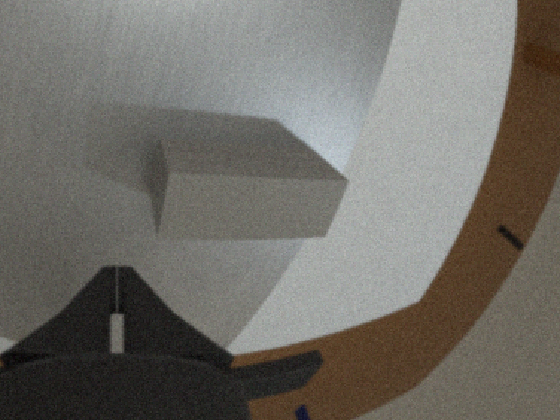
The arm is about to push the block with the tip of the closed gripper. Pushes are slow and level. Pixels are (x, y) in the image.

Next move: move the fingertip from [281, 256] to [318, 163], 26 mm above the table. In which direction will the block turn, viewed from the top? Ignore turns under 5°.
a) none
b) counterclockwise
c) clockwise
b
